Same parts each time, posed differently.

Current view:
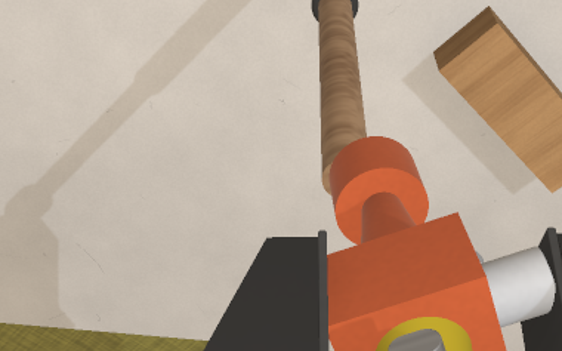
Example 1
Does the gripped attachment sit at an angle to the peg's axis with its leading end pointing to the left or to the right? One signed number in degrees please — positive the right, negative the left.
-4
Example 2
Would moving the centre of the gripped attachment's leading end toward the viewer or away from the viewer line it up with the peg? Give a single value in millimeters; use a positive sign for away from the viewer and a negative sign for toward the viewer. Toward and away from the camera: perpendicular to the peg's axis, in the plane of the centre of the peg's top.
2
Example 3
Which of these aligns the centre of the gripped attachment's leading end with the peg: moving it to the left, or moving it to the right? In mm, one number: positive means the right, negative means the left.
-3
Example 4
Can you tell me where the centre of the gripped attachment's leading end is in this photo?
(372, 174)
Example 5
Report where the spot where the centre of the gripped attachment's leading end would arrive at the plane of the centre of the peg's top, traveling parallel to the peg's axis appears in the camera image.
(370, 162)
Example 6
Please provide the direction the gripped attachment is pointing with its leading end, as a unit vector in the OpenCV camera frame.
[-0.08, -0.55, 0.83]

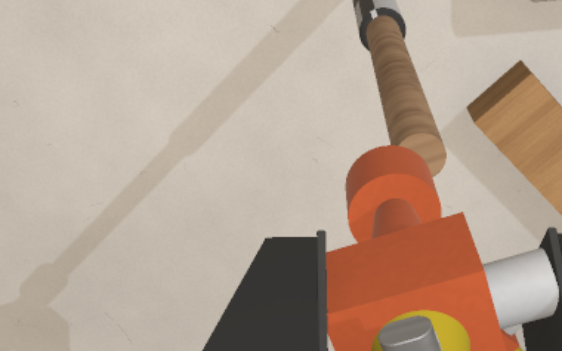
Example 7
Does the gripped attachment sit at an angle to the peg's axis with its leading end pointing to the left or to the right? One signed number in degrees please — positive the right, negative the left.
0
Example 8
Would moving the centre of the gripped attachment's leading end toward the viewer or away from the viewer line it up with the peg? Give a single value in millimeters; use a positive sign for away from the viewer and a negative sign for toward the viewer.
-2
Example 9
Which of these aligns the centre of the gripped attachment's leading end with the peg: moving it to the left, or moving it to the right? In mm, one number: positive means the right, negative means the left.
5
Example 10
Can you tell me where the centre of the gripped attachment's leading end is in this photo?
(388, 184)
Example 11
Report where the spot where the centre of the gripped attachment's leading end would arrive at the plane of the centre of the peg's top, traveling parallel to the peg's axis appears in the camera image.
(388, 182)
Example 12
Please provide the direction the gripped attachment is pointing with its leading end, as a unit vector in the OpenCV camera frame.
[0.00, -0.50, 0.87]

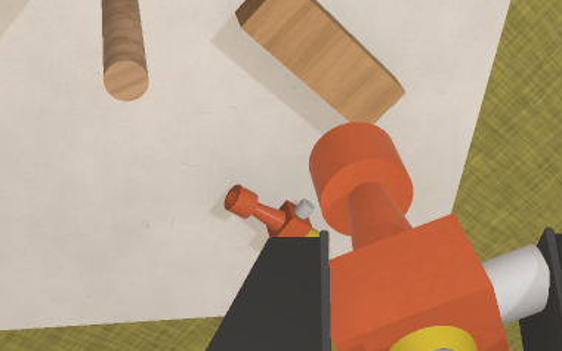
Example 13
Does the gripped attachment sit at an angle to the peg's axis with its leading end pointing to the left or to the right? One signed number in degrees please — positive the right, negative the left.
4
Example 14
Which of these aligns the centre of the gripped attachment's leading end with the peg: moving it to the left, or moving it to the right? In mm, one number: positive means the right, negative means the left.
-26
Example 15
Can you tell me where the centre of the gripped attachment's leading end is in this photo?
(351, 159)
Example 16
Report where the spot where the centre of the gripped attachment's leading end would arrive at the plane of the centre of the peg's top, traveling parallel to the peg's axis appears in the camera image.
(301, 61)
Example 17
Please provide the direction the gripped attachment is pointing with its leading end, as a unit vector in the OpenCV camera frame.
[-0.17, -0.62, 0.77]

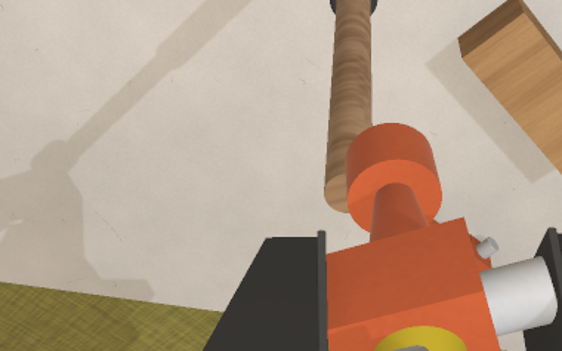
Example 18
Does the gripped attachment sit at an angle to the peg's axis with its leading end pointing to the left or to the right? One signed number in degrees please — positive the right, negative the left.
-3
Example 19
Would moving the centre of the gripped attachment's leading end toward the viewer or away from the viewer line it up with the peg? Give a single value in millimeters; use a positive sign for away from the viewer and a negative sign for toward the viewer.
6
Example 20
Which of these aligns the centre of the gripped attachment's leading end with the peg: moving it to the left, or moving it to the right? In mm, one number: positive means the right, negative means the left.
-5
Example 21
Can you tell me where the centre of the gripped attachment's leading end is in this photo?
(388, 160)
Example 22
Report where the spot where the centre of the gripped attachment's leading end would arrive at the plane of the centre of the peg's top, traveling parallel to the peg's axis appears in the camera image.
(388, 155)
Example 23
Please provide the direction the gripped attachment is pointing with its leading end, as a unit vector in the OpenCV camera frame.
[-0.01, -0.62, 0.79]

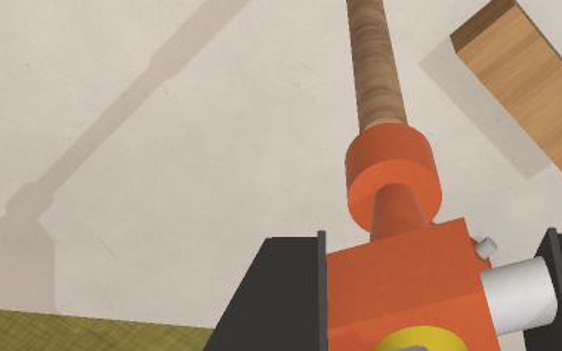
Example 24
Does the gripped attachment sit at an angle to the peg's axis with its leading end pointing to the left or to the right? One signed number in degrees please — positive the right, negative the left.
0
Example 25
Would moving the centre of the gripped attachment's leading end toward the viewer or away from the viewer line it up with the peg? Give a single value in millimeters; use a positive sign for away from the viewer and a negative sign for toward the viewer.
0
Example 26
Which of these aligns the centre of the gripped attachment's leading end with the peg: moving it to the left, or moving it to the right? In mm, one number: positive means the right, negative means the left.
0
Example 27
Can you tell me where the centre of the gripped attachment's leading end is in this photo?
(388, 160)
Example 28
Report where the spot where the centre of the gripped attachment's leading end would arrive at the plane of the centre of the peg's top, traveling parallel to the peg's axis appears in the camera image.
(385, 140)
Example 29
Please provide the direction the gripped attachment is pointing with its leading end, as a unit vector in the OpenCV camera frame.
[-0.01, -0.62, 0.79]

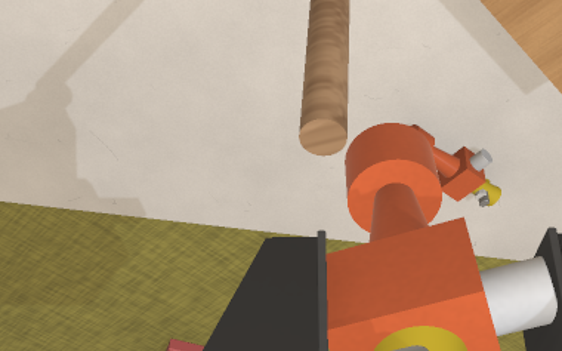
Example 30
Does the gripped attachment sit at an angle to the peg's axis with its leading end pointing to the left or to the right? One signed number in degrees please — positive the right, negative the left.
-3
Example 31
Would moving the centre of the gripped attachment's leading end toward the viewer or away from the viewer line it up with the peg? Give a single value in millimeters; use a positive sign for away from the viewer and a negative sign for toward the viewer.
3
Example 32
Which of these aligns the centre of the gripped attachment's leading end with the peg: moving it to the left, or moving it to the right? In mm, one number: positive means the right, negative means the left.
-8
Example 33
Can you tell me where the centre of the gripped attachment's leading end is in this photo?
(388, 160)
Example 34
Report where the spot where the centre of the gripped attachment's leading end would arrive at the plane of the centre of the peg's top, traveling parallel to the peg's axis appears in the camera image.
(387, 121)
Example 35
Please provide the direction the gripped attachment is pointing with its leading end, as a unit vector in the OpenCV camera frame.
[-0.01, -0.62, 0.79]

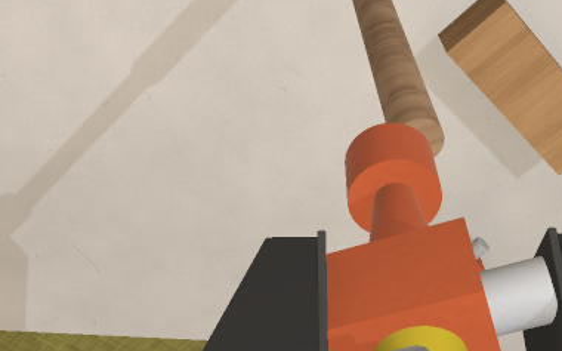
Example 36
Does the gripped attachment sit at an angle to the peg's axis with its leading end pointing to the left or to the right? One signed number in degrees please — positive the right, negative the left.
3
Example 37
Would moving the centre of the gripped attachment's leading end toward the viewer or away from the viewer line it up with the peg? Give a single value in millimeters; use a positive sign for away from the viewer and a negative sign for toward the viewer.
-1
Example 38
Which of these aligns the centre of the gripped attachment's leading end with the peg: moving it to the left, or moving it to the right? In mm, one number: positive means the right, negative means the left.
4
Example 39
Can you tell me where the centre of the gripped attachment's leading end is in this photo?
(388, 160)
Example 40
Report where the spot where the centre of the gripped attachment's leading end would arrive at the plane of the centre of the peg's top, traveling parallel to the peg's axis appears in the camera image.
(388, 158)
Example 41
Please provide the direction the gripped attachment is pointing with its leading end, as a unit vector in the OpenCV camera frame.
[-0.01, -0.62, 0.79]
